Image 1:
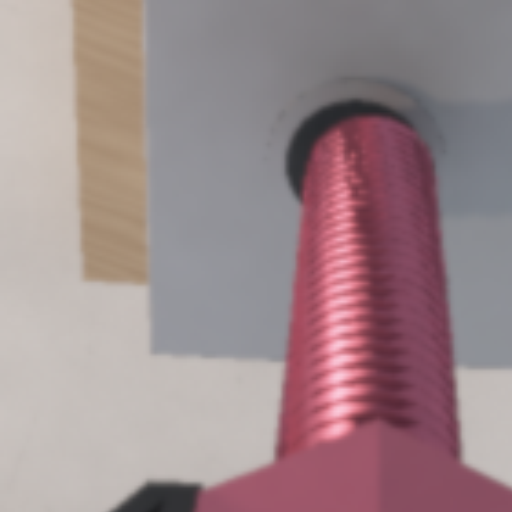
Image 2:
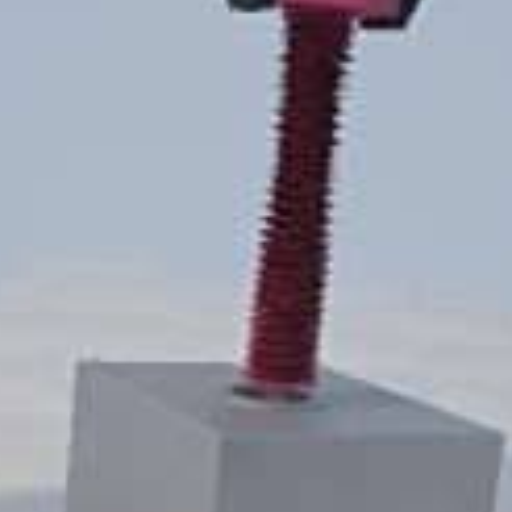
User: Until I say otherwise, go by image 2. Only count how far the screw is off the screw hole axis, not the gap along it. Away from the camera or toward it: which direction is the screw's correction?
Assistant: Toward the camera.
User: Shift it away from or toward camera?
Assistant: Toward
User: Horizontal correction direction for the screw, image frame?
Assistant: left
